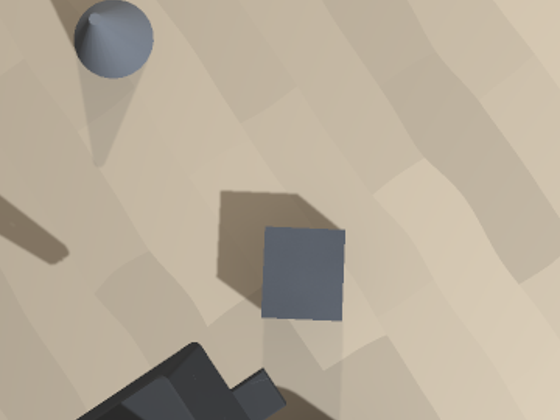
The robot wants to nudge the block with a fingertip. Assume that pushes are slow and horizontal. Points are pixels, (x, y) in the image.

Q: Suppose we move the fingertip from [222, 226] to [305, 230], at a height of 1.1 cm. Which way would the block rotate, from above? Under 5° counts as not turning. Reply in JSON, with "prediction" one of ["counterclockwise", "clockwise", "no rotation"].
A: {"prediction": "clockwise"}
